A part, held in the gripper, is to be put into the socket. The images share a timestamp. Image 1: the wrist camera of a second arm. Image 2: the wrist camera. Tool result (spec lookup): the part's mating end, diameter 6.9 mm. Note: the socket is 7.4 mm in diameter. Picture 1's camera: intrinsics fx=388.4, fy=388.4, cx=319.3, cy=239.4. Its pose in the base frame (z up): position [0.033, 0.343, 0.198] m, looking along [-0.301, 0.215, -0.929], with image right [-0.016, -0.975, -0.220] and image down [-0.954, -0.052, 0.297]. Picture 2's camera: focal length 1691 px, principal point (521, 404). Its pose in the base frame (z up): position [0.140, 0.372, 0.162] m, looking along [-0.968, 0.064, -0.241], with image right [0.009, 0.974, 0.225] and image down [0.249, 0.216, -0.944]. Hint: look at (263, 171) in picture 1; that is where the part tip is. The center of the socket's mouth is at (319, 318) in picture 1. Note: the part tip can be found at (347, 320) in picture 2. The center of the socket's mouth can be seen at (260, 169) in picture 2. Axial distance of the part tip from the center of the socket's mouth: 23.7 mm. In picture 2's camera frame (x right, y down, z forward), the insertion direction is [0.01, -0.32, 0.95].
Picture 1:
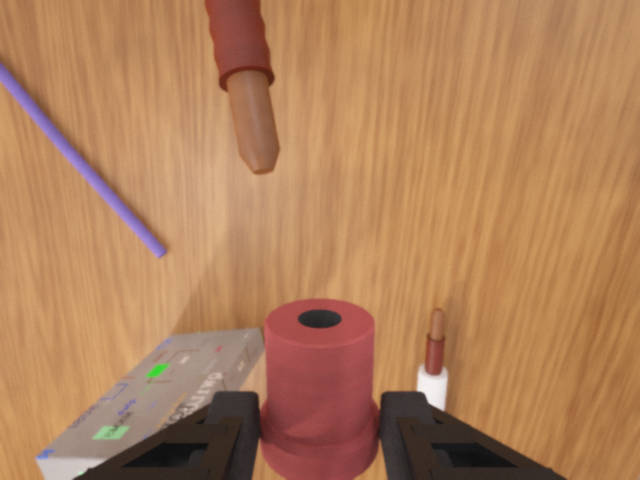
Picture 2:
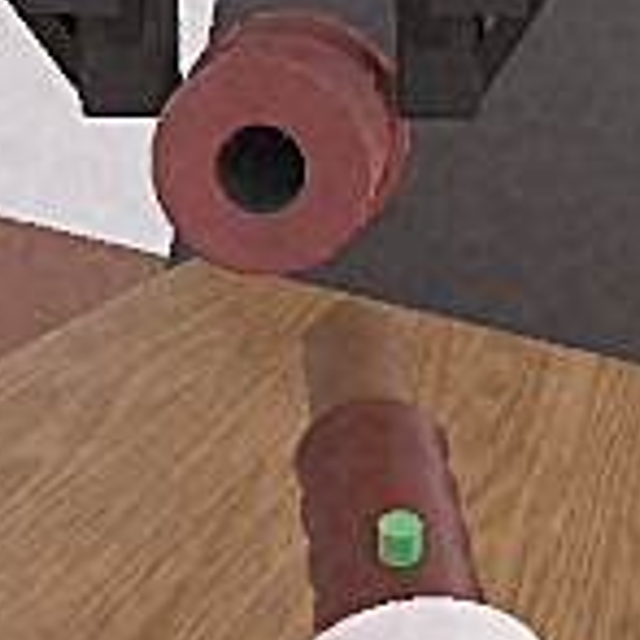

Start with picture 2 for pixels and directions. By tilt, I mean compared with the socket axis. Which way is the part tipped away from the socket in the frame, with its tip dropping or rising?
rising
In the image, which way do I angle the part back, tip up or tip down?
Tip down
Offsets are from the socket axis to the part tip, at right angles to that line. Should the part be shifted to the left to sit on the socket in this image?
Yes
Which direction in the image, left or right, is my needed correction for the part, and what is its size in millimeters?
Left, 9 mm
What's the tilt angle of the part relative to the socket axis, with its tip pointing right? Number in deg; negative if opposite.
-10.7
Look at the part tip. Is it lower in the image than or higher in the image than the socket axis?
lower
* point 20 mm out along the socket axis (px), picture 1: (319, 198)
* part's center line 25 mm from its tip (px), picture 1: (238, 31)
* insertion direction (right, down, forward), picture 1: [0.00, 0.97, 0.23]
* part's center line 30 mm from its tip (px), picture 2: (400, 614)
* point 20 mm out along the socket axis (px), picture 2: (217, 221)
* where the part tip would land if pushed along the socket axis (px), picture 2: (377, 243)
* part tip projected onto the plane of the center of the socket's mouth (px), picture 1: (267, 303)
